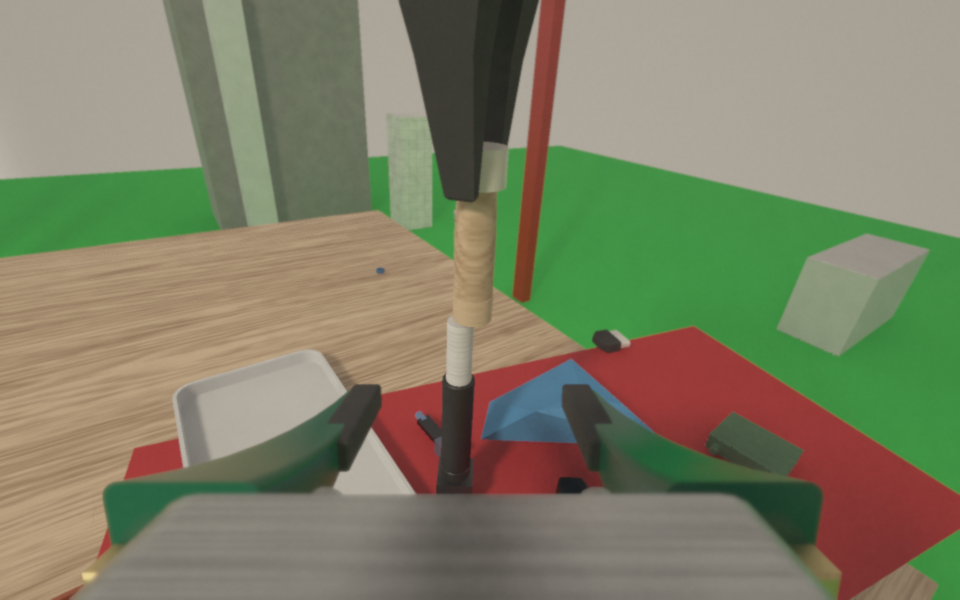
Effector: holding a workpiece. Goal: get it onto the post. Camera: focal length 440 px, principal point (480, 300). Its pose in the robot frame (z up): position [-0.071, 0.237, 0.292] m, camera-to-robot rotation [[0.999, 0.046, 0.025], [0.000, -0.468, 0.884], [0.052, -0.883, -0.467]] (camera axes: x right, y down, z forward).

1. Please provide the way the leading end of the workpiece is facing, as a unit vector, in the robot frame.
[0.01, 0.00, -1.00]

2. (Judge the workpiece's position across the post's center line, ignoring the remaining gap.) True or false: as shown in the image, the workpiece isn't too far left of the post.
True

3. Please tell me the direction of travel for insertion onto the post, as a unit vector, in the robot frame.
[0.00, 0.00, -1.00]

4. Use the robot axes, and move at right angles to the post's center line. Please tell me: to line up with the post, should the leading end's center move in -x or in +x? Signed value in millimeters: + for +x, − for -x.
-5.5

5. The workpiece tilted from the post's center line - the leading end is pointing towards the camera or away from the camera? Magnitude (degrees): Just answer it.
0°

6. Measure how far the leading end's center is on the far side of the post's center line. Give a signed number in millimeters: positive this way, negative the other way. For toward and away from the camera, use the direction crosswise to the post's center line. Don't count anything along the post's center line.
-4.3
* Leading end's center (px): (472, 317)
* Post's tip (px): (460, 321)
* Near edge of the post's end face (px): (460, 328)
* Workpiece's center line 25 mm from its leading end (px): (474, 270)
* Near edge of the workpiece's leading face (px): (471, 327)
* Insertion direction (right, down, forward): [-0.05, 0.88, 0.47]
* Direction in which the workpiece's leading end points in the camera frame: [-0.04, 0.89, 0.46]

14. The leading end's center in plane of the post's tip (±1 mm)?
No
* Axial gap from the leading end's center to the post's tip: 4.8 mm
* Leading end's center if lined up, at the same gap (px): (461, 312)
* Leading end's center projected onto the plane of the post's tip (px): (471, 326)
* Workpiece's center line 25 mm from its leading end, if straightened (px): (474, 270)
